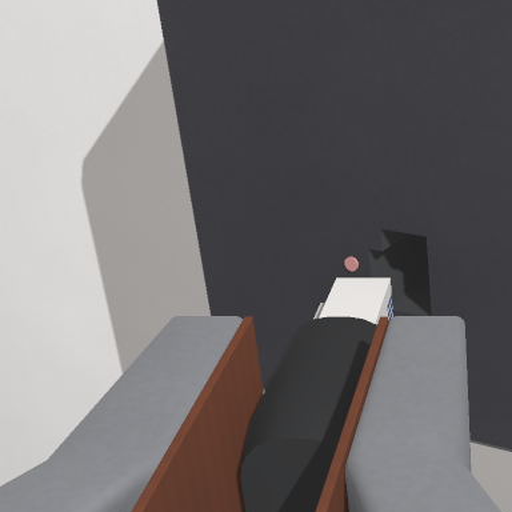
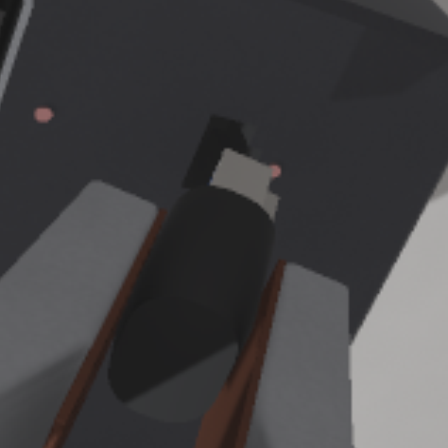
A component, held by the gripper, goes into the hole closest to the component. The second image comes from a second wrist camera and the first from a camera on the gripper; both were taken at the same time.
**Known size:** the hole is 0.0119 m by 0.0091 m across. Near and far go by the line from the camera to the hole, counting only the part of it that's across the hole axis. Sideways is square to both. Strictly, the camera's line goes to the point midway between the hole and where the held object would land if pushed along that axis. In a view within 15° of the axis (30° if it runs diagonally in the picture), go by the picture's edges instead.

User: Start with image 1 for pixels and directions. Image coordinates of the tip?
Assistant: (367, 319)
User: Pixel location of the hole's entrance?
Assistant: (406, 273)
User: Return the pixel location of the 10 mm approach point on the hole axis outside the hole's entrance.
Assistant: (366, 305)
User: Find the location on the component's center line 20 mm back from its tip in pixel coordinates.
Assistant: (337, 403)
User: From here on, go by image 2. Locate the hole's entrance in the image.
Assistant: (219, 156)
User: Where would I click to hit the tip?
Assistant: (233, 194)
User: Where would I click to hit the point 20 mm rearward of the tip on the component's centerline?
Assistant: (205, 270)
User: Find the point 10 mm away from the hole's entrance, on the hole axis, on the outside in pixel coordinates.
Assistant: (235, 195)
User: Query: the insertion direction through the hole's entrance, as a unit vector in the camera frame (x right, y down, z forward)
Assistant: [-0.36, -0.54, 0.76]
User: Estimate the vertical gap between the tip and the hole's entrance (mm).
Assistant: 12
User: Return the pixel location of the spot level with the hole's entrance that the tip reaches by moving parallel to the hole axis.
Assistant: (213, 149)
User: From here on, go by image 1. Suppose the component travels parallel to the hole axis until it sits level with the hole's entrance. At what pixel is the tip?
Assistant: (414, 281)
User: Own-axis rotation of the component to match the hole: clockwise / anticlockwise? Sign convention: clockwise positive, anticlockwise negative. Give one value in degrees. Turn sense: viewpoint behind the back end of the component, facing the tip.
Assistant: 0
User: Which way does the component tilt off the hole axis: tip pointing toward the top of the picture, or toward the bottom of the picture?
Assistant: up
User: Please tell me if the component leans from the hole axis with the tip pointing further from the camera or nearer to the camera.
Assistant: further
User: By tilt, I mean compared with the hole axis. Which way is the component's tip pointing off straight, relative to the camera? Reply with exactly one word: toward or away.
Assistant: away
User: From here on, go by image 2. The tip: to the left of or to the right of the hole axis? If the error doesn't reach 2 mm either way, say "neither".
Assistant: neither
